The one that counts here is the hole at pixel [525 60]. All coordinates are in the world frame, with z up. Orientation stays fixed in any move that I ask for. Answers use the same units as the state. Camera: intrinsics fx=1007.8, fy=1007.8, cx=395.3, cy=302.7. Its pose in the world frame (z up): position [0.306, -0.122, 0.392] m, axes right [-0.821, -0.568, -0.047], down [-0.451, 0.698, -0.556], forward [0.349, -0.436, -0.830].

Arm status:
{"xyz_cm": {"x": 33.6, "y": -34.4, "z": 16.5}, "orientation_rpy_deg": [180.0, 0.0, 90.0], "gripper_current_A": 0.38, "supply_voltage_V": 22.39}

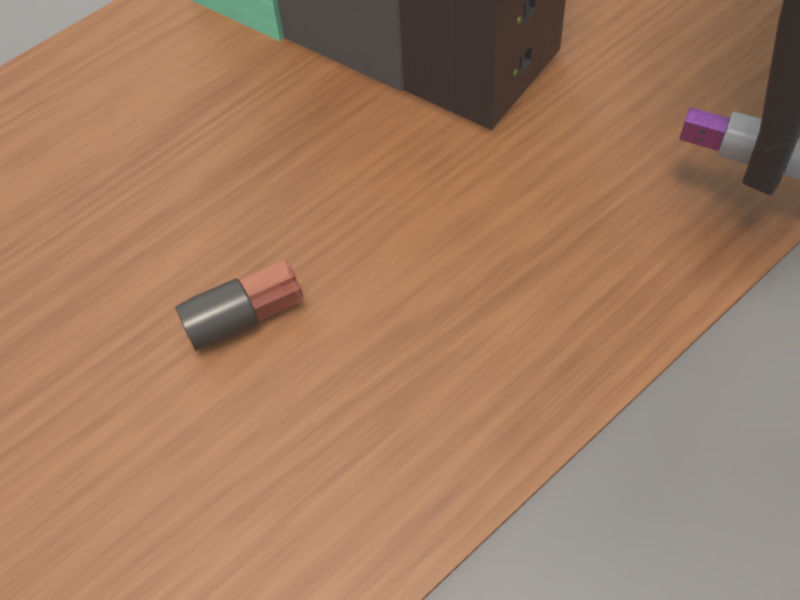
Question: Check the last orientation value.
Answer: [180.0, 0.0, 90.0]
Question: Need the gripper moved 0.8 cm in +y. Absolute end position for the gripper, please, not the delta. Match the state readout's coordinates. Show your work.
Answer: Now at {"x": 33.6, "y": -34.4, "z": 16.5}
Move by {"x": 0.0, "y": 0.8, "z": 0.0}
x: 33.6 + 0.0 = 33.6
y: -34.4 + 0.8 = -33.6
z: 16.5 + 0.0 = 16.5
So: {"x": 33.6, "y": -33.6, "z": 16.5}
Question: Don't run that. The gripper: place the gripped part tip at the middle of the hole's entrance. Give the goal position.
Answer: {"x": 39.4, "y": -35.1, "z": 15.5}
